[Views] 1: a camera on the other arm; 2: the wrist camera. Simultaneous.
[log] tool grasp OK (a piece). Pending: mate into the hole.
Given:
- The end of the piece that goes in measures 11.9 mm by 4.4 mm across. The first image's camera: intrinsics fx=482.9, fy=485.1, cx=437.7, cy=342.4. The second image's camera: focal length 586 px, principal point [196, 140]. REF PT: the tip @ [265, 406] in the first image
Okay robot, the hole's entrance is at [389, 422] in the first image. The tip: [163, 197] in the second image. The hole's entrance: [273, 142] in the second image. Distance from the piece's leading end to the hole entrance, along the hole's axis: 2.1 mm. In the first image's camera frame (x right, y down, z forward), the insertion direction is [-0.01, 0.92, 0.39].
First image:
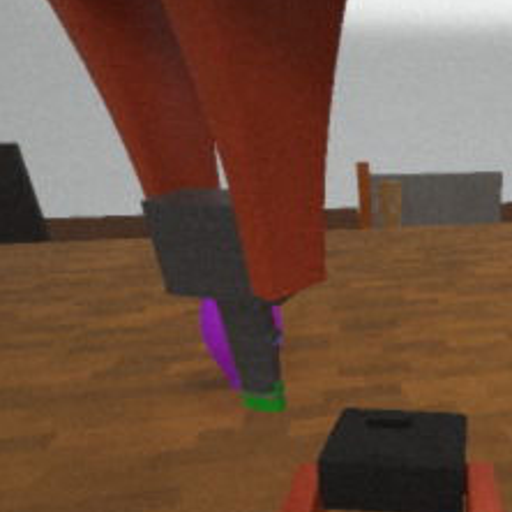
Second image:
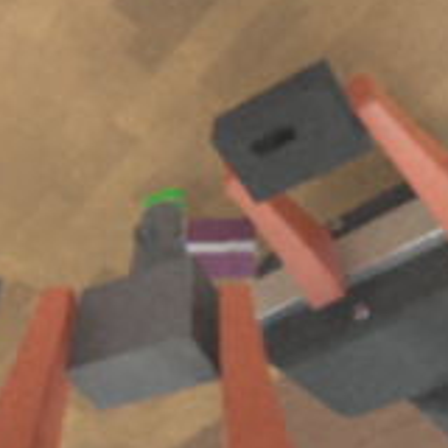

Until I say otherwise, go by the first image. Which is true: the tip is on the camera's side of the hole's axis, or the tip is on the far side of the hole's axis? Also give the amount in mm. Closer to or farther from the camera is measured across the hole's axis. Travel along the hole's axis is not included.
Far side, 12.4 mm

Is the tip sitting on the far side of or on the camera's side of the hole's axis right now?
Far side

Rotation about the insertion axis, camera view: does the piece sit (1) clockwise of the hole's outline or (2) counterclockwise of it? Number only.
1

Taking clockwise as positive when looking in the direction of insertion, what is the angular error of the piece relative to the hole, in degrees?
8°

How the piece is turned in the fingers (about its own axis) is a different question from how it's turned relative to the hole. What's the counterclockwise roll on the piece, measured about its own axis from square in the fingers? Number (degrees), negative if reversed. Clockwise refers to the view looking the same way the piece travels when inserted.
+25

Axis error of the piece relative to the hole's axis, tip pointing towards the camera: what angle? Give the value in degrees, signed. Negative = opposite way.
-6

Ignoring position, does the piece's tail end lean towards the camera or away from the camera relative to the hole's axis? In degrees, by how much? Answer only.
Towards, 6°

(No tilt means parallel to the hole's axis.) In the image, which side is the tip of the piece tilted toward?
Right

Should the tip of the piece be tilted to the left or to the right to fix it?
The tip should be tilted to the left.
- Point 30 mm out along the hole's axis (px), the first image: [385, 313]
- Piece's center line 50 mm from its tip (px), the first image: [226, 220]
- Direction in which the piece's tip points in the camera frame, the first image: [0.00, 0.87, 0.49]
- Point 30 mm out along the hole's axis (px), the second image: [276, 209]
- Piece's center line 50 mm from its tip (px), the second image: [143, 354]
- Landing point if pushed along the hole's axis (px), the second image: [164, 193]
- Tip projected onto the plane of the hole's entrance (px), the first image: [266, 412]

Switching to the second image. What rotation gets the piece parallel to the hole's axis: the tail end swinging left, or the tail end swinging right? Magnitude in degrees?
Left, 4°
